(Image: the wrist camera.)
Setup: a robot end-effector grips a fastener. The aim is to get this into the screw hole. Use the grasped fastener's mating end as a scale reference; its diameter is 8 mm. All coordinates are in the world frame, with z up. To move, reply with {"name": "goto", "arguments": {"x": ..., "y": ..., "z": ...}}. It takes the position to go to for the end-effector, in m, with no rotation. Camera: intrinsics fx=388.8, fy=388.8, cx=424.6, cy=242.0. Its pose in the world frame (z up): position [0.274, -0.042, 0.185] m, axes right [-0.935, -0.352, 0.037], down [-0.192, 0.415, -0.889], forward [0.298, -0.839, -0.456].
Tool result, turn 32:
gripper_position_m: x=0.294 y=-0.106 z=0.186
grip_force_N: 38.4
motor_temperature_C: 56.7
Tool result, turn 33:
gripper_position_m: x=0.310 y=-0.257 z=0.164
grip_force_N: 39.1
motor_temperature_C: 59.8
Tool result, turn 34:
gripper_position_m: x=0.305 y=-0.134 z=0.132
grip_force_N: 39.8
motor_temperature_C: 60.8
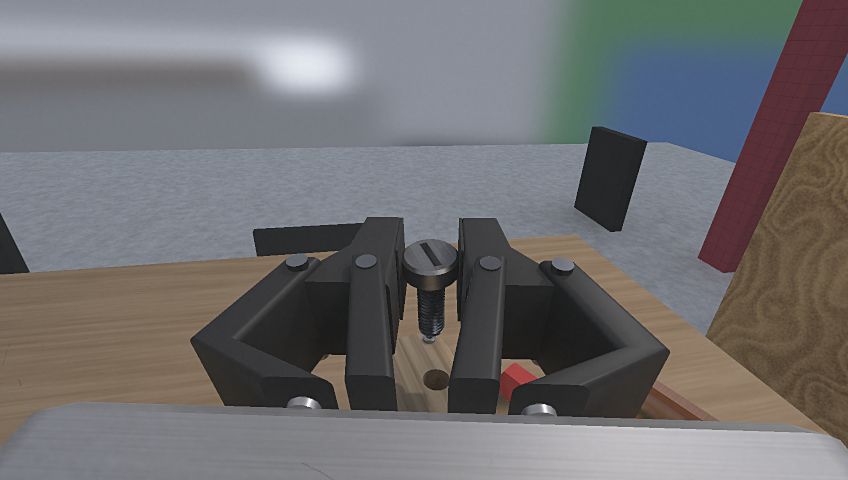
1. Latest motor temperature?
60.8 C
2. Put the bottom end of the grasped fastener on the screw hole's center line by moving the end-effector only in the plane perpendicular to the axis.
{"name": "goto", "arguments": {"x": 0.301, "y": -0.131, "z": 0.132}}
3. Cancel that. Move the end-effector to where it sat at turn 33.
{"name": "goto", "arguments": {"x": 0.310, "y": -0.257, "z": 0.164}}
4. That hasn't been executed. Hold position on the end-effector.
{"name": "goto", "arguments": {"x": 0.305, "y": -0.134, "z": 0.132}}
